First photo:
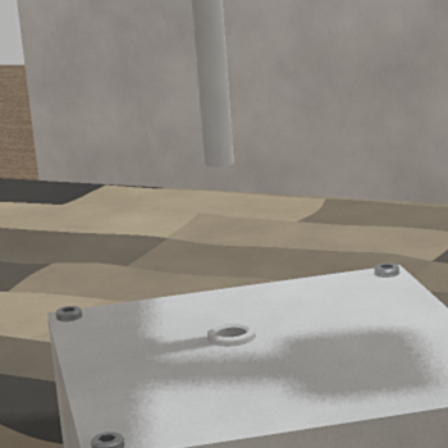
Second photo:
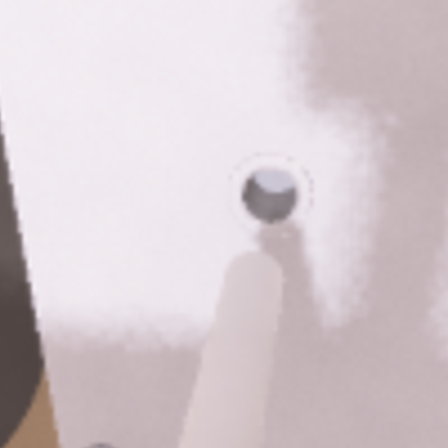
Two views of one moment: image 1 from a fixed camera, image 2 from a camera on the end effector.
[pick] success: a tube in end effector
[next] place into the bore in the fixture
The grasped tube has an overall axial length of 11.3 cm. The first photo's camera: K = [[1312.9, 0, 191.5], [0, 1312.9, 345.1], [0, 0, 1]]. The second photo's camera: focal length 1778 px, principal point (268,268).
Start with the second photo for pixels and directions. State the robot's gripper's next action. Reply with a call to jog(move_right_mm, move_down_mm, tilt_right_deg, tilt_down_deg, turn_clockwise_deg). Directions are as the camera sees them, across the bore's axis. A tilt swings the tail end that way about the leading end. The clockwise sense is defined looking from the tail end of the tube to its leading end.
jog(-0.3, 0.0, 0, 0, 0)
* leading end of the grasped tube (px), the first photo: (219,163)
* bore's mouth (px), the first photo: (231,330)
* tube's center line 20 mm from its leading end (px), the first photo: (212,77)
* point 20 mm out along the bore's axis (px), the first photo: (225,253)
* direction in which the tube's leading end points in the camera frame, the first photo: [0.08, 0.92, 0.38]
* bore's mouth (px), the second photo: (269,197)
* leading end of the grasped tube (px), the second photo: (253,279)
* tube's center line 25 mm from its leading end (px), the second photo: (240,346)
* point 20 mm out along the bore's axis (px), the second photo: (261,232)
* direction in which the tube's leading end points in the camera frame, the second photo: [0.05, -0.27, 0.96]
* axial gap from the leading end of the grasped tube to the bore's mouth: 42.1 mm
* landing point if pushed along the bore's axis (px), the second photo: (271,197)
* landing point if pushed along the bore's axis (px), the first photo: (230,330)
